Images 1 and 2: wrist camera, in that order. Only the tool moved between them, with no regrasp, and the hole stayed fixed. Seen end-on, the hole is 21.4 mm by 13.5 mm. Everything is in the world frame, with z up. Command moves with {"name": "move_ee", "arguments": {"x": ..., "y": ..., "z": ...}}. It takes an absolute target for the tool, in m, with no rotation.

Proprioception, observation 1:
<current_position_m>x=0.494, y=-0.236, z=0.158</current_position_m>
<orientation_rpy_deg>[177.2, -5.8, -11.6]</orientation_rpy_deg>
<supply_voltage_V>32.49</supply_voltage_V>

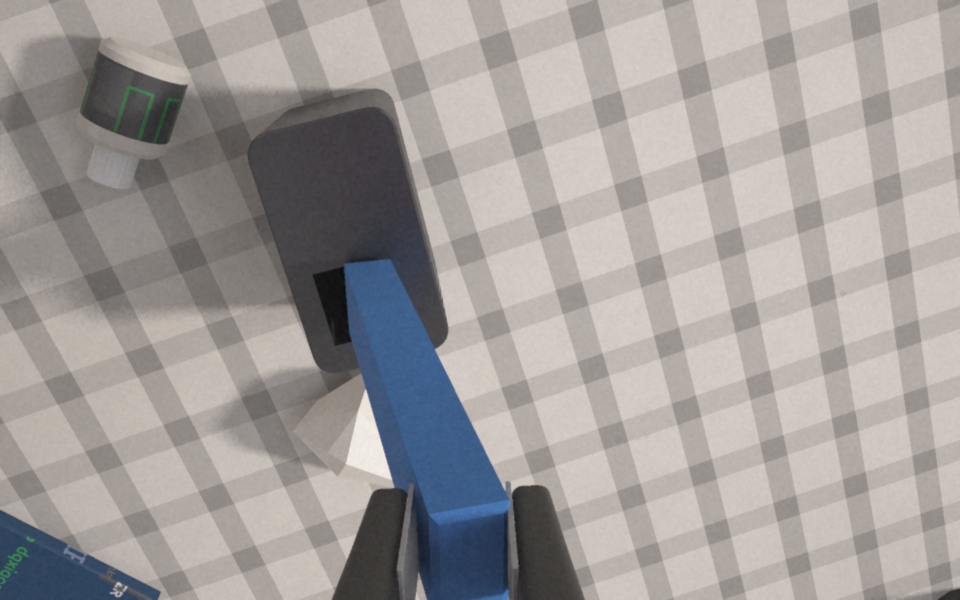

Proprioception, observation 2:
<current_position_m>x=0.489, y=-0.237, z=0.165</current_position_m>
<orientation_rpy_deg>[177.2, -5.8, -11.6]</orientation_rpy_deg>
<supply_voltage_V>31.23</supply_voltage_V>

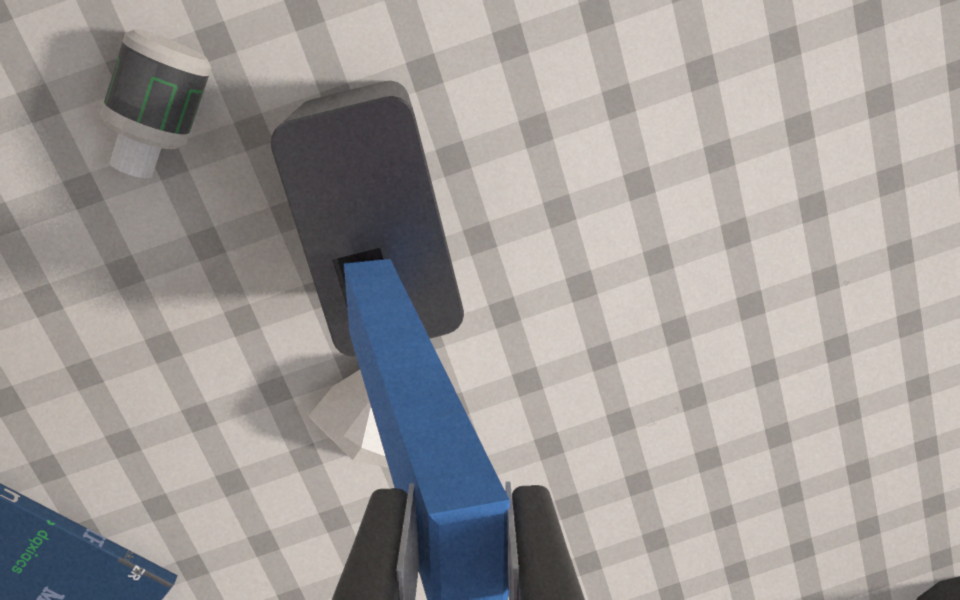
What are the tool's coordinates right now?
x=0.489, y=-0.237, z=0.165

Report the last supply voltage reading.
31.23 V

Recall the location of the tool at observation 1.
x=0.494, y=-0.236, z=0.158
